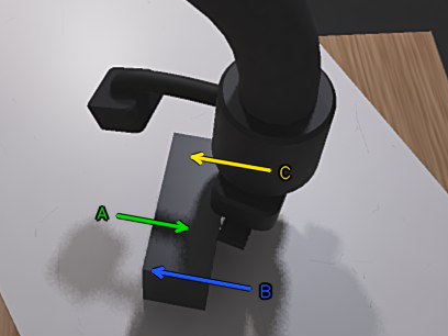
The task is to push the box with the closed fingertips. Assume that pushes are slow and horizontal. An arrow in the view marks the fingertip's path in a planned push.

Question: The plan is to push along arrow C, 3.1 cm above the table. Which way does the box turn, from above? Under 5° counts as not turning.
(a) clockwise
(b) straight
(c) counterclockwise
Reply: c
